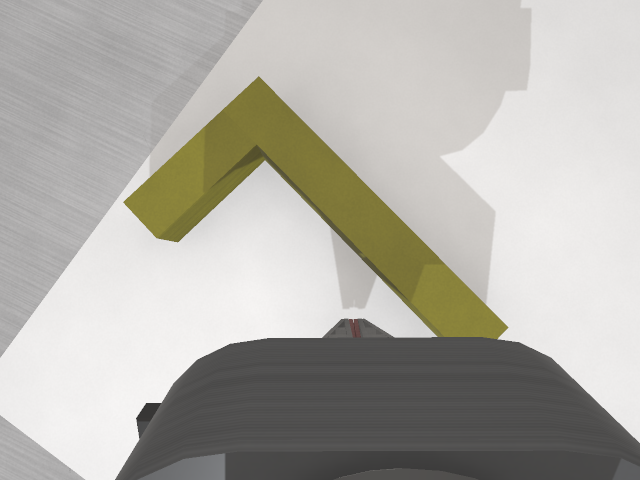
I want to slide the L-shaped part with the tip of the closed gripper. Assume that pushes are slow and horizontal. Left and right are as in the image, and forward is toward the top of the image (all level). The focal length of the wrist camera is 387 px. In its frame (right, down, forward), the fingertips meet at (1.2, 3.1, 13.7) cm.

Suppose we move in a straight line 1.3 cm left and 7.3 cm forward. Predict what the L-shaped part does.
It slides, and turns counterclockwise by about 35° (seen from above).

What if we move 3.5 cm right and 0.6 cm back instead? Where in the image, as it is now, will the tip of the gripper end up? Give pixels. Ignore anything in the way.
(453, 344)

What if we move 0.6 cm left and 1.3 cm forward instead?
(336, 289)
